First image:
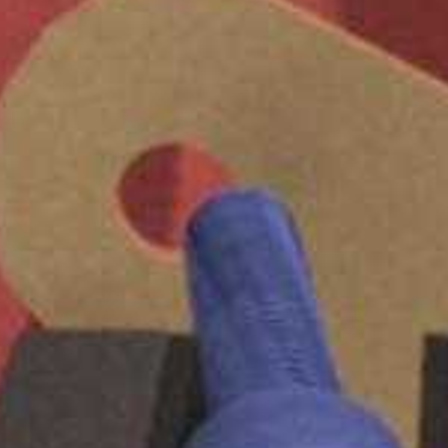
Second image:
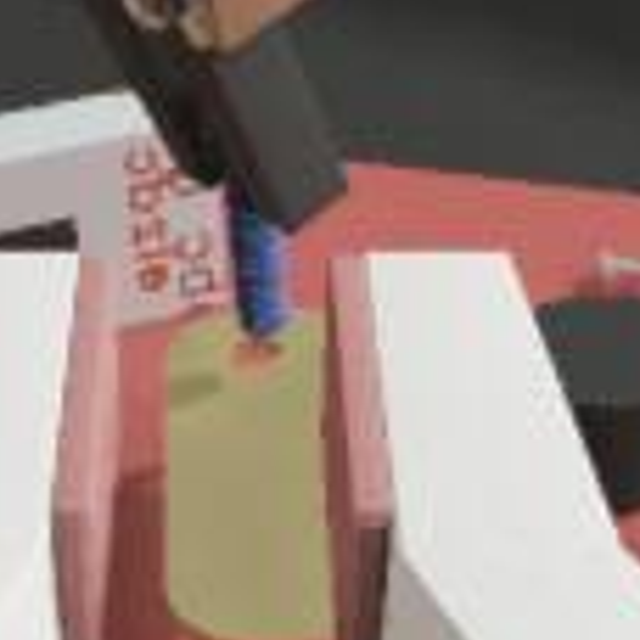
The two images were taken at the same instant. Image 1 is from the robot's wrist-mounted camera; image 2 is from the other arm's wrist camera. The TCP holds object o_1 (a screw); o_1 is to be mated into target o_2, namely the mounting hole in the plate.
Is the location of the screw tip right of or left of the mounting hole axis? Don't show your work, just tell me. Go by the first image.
Right
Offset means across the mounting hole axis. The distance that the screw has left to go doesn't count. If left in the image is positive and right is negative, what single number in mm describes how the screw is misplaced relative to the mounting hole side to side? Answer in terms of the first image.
-4.8 mm
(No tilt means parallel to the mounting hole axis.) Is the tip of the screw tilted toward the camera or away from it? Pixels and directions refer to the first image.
toward
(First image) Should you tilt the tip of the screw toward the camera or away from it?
away
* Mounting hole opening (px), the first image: (176, 202)
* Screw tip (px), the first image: (240, 238)
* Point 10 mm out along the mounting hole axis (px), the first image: (163, 244)
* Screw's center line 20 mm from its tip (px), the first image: (265, 364)
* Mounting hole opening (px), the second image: (252, 351)
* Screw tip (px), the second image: (263, 322)
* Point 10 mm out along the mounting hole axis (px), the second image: (248, 295)
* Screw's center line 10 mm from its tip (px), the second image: (259, 270)
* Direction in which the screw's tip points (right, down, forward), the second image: [0.08, 0.83, 0.55]
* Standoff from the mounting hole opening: 7.6 mm
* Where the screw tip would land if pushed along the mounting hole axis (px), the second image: (266, 365)
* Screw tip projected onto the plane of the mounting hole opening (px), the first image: (246, 207)
